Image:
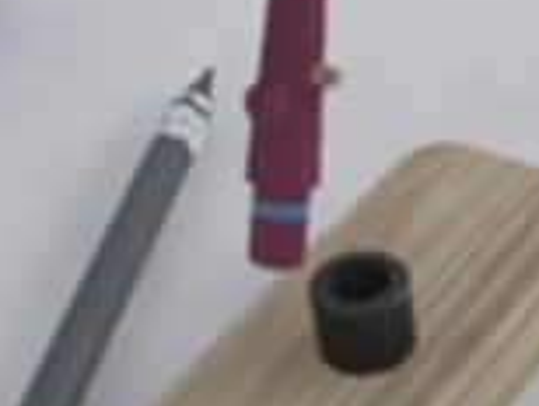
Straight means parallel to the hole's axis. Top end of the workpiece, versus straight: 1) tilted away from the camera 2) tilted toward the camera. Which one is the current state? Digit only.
1

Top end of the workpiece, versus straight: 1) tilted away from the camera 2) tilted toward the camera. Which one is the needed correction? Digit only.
2

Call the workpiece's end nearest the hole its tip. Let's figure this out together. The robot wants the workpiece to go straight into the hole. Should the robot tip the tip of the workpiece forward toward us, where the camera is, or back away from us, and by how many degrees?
Back away from us, 16 degrees.

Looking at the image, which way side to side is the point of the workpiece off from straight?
Left

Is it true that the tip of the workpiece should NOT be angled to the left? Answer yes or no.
yes

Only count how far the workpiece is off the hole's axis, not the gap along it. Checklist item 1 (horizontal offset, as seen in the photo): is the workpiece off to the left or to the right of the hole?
Left

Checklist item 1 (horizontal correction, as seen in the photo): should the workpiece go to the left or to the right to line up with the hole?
Right

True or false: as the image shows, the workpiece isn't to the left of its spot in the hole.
False
